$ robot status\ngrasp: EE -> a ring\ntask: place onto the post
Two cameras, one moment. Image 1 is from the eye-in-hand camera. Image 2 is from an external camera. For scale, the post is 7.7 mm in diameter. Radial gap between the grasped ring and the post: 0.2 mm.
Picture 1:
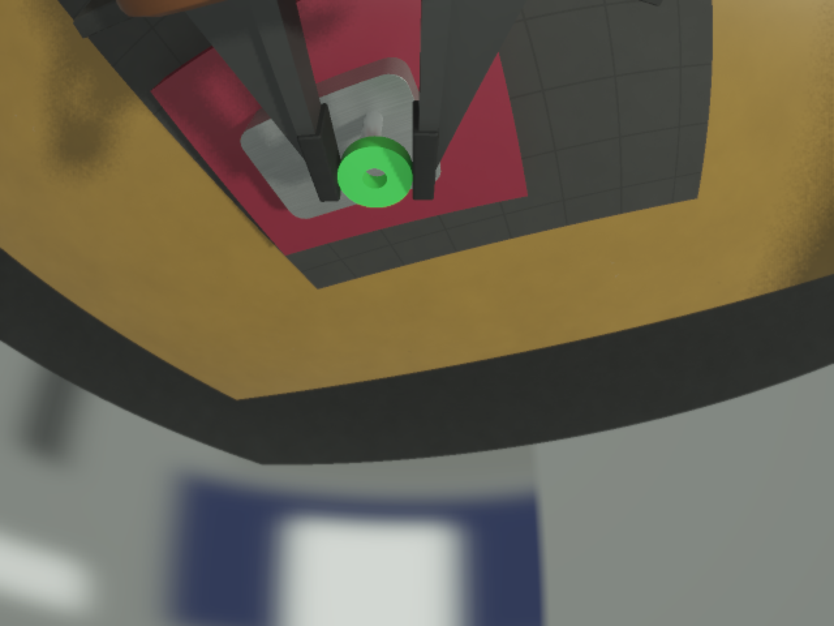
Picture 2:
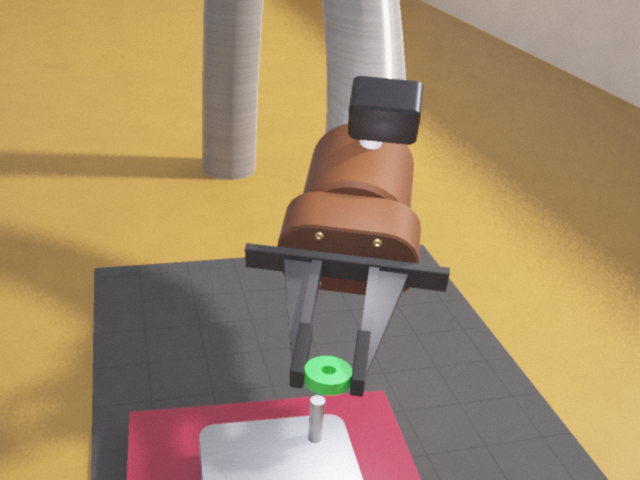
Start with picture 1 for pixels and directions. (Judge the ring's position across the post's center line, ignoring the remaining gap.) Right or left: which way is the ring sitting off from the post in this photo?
right
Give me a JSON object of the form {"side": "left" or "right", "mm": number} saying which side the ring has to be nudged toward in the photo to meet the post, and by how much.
{"side": "left", "mm": 3.5}
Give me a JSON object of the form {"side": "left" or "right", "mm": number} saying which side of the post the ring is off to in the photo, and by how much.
{"side": "right", "mm": 3.5}
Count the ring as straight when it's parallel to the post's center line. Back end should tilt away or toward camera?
away
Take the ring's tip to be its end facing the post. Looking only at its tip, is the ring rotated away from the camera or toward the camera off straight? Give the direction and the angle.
Away from the camera, 3°
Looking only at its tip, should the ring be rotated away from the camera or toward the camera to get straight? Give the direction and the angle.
Toward the camera, 3°
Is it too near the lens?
Yes
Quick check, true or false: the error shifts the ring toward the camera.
True
